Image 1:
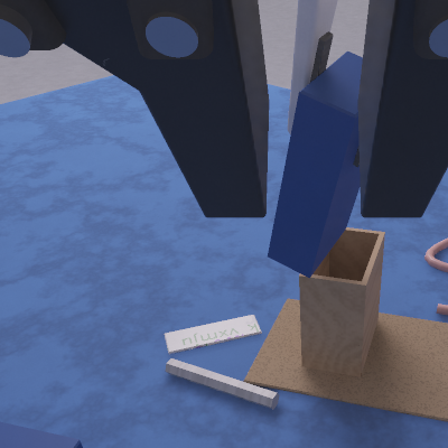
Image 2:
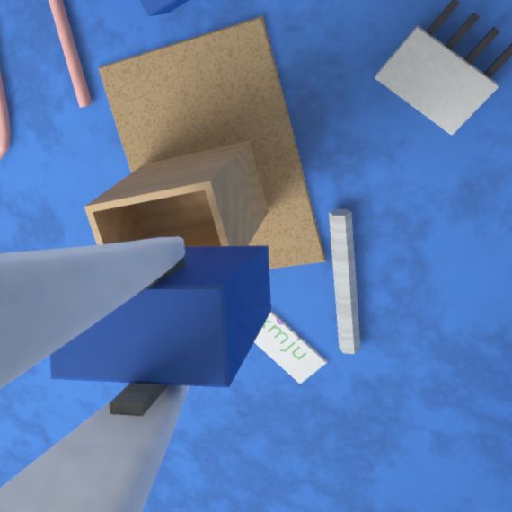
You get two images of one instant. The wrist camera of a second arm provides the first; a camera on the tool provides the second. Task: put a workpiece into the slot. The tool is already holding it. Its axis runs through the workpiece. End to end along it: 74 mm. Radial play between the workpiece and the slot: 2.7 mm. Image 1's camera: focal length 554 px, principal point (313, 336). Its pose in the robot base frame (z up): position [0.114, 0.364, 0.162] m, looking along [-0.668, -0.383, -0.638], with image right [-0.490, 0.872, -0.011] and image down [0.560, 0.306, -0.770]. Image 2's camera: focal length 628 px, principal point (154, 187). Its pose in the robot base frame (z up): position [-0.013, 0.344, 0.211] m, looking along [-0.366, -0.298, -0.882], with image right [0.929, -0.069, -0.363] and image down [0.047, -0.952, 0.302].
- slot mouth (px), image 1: (344, 252)
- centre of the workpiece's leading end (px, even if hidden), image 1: (308, 243)
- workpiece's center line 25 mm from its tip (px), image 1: (320, 197)
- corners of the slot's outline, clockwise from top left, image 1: (329, 227), (379, 233), (361, 281), (306, 273)
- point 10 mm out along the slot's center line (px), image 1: (345, 234)
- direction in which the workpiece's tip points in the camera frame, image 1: [-0.20, 0.60, 0.77]
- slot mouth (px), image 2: (157, 235)
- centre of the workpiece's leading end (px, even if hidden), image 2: (208, 278)
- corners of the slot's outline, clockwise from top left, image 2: (92, 212), (205, 189), (225, 261), (114, 276)
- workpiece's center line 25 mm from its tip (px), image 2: (190, 292)
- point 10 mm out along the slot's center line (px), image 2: (146, 246)
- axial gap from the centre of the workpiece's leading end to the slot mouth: 14.9 mm
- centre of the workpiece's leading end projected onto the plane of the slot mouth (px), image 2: (221, 259)
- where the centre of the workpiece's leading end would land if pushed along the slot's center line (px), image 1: (308, 272)
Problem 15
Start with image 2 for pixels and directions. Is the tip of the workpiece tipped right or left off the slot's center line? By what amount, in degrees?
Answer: 3° left
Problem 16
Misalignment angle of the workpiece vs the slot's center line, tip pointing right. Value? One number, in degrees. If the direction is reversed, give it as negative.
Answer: -3
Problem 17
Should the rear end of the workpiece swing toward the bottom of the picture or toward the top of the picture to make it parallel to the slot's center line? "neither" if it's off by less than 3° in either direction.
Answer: down
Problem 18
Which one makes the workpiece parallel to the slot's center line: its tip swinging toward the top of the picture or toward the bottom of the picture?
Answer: up
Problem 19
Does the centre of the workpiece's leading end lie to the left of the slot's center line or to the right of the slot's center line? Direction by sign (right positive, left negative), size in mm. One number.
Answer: +23.2
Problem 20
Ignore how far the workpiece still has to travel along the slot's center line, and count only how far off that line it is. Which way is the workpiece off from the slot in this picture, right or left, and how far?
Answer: Right, 23.2 mm
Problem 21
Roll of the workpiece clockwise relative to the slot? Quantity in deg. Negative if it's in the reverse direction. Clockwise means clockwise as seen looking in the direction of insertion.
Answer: +9
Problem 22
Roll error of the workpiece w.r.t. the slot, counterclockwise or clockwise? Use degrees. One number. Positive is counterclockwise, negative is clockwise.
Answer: -9
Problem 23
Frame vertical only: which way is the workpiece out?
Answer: Toward the bottom
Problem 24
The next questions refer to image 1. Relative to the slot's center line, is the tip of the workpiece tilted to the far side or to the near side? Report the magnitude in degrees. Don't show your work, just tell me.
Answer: 12° to the far side
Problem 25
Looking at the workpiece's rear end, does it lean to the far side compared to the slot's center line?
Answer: no
